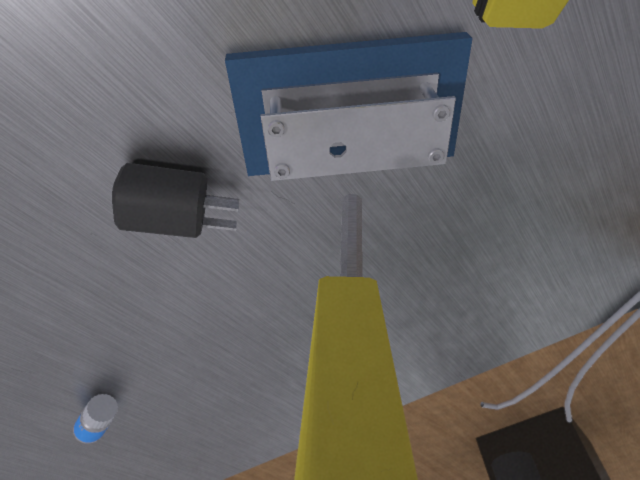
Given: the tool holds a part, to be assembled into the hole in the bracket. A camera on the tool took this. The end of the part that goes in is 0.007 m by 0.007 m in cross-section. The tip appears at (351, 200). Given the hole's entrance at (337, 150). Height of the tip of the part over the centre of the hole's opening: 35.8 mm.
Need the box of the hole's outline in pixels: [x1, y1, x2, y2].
[329, 142, 346, 157]
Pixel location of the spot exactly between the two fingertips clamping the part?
(346, 298)
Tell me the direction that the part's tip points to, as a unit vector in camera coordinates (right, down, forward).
[0.05, -0.77, 0.63]
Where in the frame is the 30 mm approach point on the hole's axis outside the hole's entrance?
(346, 191)
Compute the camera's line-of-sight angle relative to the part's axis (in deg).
45.8
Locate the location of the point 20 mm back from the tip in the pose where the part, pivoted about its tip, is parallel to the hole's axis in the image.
(360, 236)
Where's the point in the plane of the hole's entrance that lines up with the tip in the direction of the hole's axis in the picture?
(340, 149)
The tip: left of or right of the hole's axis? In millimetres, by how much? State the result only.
1.1 mm right
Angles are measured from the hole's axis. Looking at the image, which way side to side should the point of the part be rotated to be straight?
Left
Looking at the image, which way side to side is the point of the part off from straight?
Right
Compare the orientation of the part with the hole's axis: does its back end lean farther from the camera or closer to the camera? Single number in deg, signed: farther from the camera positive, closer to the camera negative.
7.5
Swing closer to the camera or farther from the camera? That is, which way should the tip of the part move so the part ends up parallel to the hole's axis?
farther
